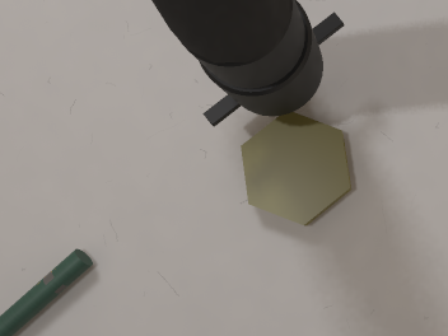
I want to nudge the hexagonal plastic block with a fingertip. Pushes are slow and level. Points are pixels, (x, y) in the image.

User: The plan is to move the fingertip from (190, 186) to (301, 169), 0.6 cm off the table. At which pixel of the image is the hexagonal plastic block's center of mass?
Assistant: (297, 168)

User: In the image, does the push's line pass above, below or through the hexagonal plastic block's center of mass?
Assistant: Through it

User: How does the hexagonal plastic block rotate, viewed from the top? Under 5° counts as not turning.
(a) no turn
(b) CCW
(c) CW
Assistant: a
